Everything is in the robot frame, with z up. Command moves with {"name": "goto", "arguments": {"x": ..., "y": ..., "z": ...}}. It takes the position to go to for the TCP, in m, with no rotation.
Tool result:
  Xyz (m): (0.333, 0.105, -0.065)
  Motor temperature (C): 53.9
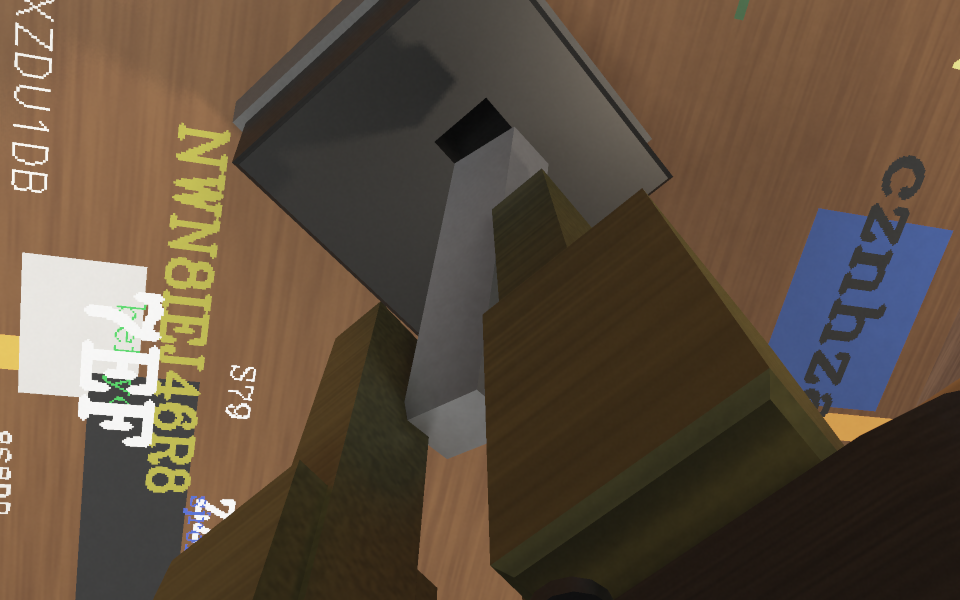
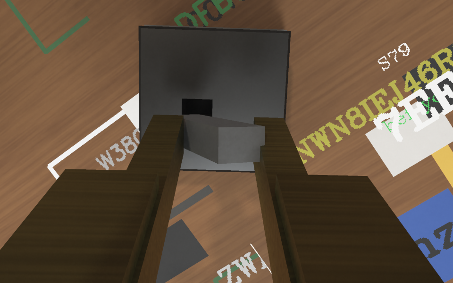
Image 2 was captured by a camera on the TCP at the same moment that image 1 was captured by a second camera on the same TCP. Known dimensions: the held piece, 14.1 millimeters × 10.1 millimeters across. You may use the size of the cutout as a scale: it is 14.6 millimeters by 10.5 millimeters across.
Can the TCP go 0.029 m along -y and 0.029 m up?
{"name": "goto", "arguments": {"x": 0.333, "y": 0.076, "z": -0.036}}
